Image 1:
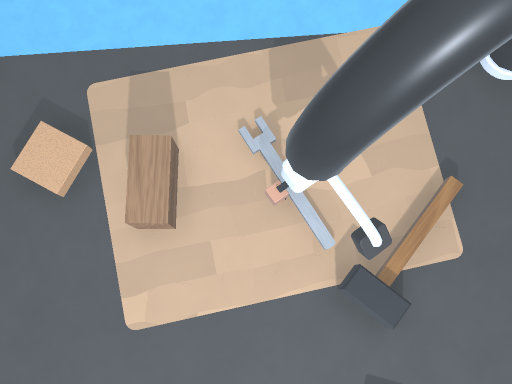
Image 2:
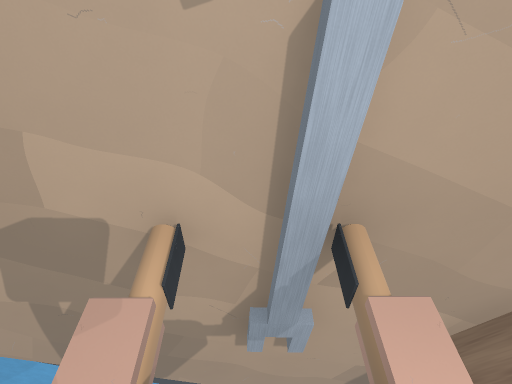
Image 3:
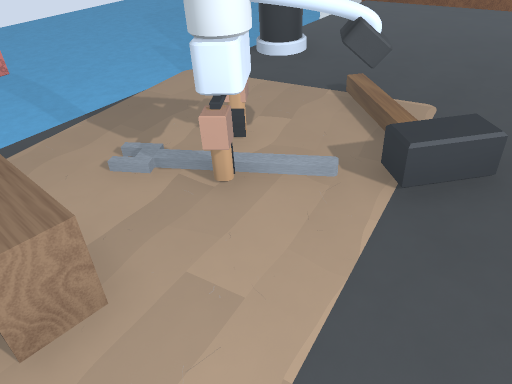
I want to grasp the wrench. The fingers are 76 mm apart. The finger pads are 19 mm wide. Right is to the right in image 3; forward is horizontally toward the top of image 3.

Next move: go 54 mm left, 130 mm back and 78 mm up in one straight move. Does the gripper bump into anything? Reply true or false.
false
